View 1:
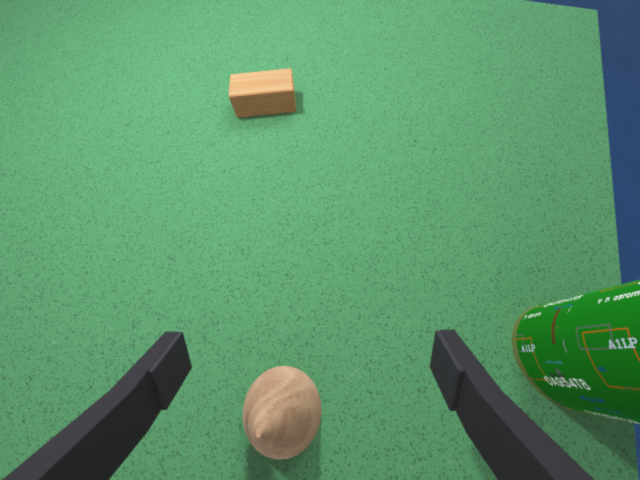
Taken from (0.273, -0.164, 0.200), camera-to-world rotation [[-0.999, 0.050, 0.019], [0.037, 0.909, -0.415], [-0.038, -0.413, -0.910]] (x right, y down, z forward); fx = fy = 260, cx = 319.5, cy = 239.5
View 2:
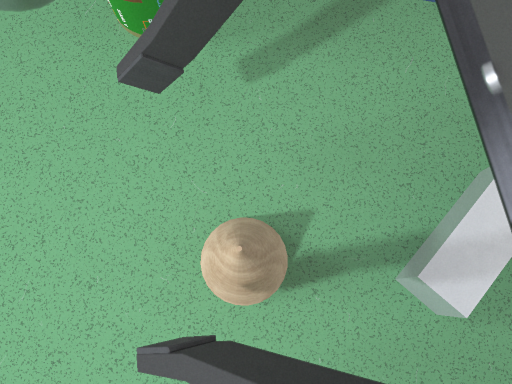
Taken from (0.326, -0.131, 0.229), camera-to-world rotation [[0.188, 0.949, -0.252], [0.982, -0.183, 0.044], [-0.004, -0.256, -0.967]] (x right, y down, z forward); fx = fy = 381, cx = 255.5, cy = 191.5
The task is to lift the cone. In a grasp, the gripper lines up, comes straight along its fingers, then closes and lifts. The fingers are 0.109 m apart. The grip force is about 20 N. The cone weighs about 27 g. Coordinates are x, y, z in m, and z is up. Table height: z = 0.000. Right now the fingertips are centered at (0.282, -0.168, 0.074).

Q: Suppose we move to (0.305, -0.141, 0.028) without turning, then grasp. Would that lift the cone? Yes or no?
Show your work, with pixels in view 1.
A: Open fingertips: (180, 405) and (371, 406)
Their height above the table: 0.028 m
Way in: clear.
The fingers overlap it by 0.025 m from their tips.
Width at the pads: 0.033 m
Once gripped, the pads press on it about 25° from head-on.
Weight: about 27 g
Center of mass: (277, 414)
The pads can hold that.
Answer: Yes

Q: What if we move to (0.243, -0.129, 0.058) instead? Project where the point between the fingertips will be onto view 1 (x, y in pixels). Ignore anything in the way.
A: (402, 445)

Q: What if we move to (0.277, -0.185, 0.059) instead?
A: (320, 316)

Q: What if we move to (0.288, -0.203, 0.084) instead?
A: (292, 269)

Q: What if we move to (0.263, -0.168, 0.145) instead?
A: (378, 333)
